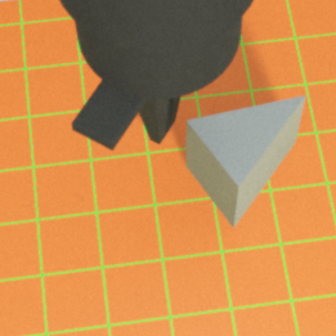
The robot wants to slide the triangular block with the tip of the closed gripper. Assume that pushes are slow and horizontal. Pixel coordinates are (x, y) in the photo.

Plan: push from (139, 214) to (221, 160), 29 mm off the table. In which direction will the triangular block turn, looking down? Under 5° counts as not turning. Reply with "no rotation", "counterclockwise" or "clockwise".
no rotation
